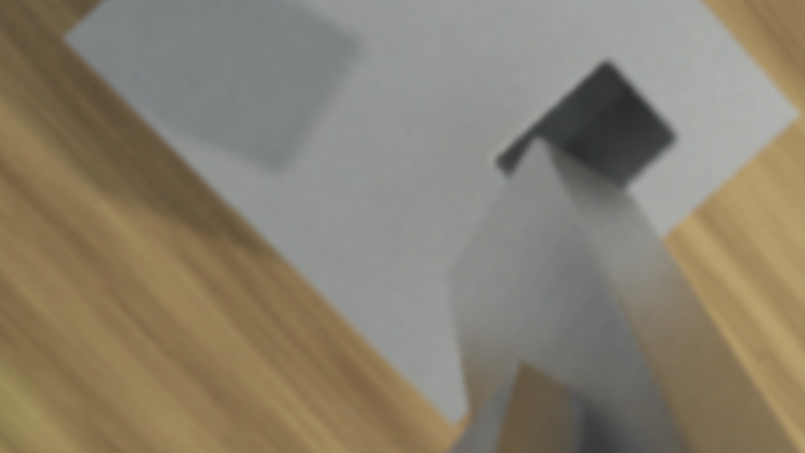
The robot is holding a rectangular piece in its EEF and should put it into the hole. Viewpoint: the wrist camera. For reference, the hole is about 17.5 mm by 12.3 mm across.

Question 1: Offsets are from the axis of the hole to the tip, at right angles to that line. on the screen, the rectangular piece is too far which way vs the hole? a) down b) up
a
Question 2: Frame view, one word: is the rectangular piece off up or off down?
down
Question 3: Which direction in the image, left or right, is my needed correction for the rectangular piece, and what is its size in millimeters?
Right, 7.1 mm
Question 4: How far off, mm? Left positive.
7.1 mm
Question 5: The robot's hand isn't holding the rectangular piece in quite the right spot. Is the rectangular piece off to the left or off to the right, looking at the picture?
It's off to the left.
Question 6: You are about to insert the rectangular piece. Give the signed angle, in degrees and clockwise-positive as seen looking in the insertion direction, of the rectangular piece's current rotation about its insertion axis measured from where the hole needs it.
-15.3°
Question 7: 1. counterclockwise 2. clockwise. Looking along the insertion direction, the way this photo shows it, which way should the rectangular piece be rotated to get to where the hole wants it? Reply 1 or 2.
2
